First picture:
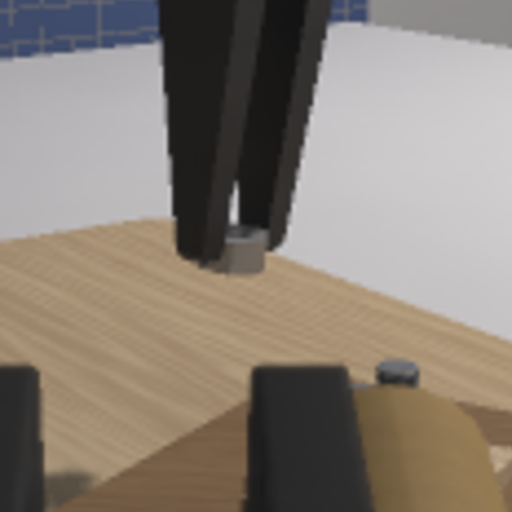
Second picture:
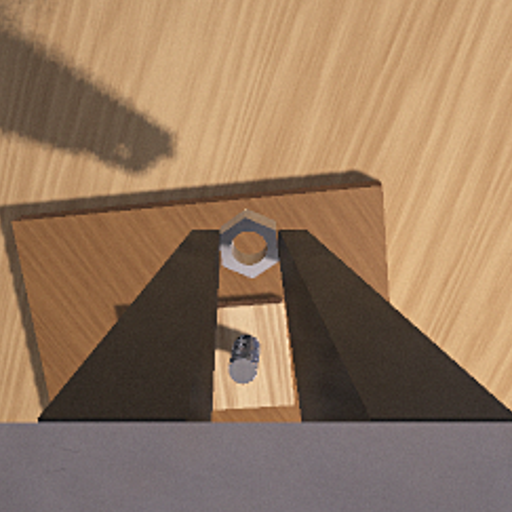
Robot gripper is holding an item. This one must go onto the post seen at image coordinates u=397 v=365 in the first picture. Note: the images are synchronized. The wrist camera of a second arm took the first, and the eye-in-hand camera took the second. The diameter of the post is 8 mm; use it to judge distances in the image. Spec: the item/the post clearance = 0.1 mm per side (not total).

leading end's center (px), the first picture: (230, 266)
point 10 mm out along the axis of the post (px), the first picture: (400, 313)
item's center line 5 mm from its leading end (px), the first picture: (232, 241)
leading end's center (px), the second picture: (250, 238)
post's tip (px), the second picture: (242, 371)
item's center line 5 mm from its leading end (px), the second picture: (249, 245)
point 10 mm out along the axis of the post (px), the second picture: (239, 389)
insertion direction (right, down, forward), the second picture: [0.09, -0.29, 0.95]
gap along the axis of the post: 11 mm
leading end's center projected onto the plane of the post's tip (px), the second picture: (253, 226)
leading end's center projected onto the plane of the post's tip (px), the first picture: (229, 320)
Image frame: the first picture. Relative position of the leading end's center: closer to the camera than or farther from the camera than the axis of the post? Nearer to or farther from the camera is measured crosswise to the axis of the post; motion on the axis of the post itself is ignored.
farther
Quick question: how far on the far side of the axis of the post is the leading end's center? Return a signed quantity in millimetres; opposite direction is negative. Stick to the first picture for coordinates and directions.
+25
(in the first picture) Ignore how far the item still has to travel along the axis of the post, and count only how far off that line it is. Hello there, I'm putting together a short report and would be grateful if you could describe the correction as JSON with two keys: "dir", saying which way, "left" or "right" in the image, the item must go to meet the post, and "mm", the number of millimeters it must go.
{"dir": "right", "mm": 32}
